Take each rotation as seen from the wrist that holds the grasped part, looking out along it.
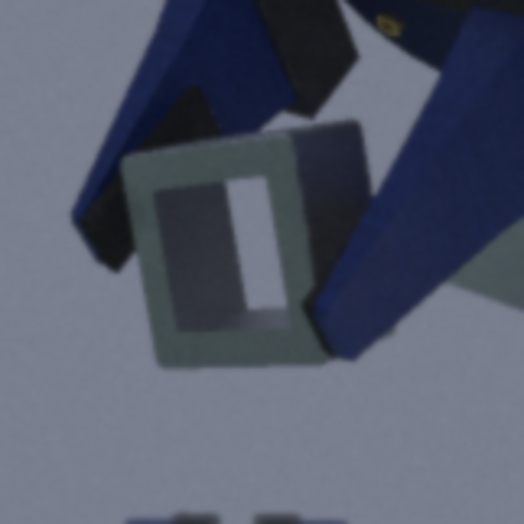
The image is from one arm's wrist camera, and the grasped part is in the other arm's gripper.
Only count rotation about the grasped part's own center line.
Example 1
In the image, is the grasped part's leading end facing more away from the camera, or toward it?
Toward

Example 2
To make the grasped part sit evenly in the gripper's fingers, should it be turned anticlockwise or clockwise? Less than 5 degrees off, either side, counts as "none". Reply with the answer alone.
Anticlockwise
